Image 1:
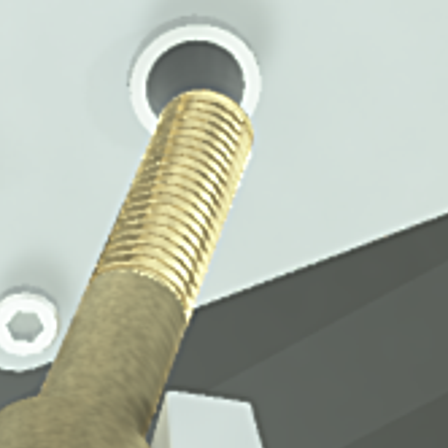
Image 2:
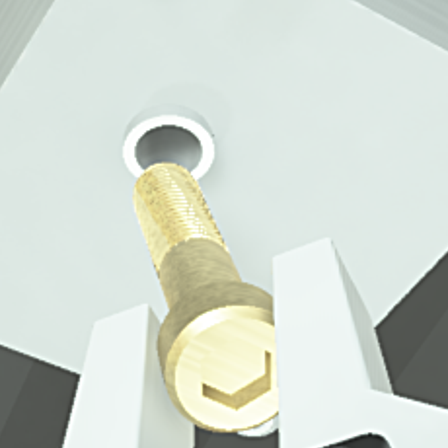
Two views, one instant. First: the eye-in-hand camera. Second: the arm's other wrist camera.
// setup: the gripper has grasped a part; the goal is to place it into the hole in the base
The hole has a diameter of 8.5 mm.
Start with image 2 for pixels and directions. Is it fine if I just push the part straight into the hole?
No. Swing the part's back end 7° left and 20° farther from the camera, pivoting on its tip. Move the part 1 mm right. Then slide it straight in.
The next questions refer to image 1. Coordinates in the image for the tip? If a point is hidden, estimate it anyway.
(207, 129)
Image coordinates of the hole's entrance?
(195, 87)
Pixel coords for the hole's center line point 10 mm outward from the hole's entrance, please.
(206, 133)
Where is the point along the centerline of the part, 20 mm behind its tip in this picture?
(147, 277)
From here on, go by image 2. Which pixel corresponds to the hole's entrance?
(168, 152)
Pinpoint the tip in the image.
(165, 192)
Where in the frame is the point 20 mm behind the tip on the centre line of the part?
(190, 257)
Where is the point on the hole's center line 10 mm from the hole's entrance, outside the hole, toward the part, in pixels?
(170, 204)
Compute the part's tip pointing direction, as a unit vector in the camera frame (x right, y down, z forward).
[-0.18, -0.38, 0.91]
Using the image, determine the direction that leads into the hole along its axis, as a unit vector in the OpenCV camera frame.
[-0.05, -0.68, 0.74]
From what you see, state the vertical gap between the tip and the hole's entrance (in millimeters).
8
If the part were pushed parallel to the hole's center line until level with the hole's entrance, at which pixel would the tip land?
(164, 151)
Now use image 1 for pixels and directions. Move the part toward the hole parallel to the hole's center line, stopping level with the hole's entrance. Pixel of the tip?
(198, 92)
